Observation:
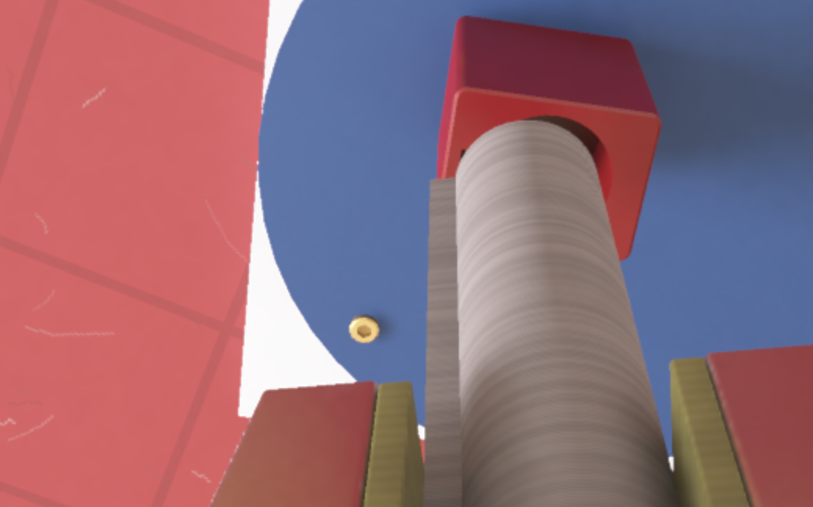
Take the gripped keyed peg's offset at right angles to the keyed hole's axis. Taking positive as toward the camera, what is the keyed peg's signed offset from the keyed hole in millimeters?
+5.4 mm

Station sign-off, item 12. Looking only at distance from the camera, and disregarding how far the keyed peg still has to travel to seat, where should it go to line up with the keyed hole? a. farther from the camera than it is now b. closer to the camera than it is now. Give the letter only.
a

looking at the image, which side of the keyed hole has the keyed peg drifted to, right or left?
left

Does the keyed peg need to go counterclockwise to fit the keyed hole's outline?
No
